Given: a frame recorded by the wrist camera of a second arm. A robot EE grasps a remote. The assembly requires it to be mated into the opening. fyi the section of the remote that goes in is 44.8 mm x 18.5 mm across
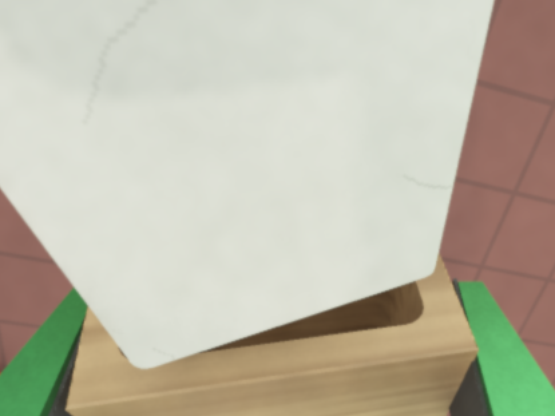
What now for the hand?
Turn the remote 13 deg clockwise, as seen from its rear end. Move the remote 1.4 mm left and 2.3 mm away from the camera. Then push it straight in.
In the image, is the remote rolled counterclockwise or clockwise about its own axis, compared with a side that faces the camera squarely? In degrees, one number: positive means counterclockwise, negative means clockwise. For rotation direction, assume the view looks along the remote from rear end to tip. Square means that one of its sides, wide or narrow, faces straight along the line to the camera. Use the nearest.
10
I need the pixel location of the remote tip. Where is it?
(278, 275)
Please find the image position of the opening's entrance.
(272, 289)
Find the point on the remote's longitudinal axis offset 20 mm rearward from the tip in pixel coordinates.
(256, 155)
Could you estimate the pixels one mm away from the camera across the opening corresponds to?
4.7
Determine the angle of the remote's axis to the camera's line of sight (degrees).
43 deg
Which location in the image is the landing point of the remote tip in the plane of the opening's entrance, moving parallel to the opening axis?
(282, 298)
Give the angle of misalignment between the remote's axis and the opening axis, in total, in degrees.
2 deg
